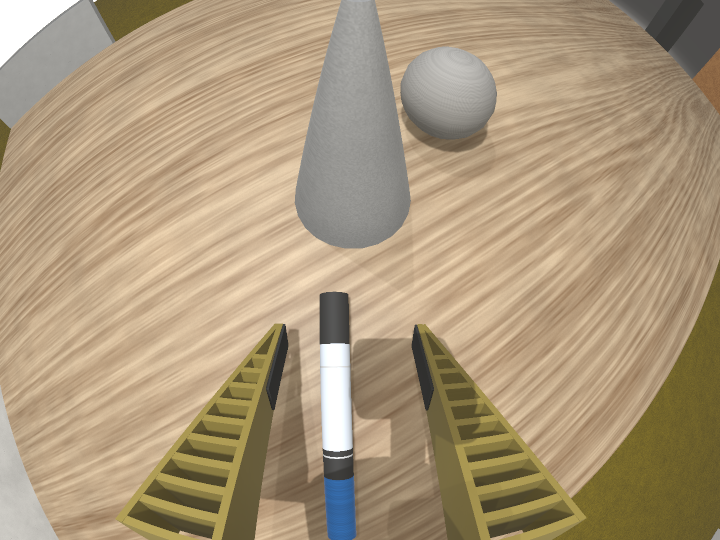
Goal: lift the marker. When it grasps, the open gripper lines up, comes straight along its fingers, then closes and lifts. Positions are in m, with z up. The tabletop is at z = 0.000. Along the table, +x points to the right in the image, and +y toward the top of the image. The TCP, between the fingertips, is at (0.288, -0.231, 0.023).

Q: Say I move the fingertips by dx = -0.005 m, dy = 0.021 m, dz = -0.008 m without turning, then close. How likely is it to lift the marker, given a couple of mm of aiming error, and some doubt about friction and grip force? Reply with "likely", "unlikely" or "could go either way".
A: likely

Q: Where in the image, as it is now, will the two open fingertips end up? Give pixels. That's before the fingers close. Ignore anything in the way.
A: (283, 296) and (399, 297)

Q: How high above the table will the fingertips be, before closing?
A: 0.015 m

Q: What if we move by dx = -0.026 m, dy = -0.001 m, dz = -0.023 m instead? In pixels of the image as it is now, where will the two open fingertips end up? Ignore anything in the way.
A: (251, 337) and (359, 340)

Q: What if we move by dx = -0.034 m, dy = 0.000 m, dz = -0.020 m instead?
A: (237, 335) and (345, 339)

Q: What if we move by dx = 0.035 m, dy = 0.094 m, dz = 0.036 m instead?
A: (360, 131) and (479, 140)

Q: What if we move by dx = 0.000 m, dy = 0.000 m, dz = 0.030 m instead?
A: (272, 328) and (427, 328)

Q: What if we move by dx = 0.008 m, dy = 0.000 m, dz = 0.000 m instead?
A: (302, 335) and (427, 335)

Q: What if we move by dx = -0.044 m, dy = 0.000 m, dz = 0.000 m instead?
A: (206, 330) and (323, 335)
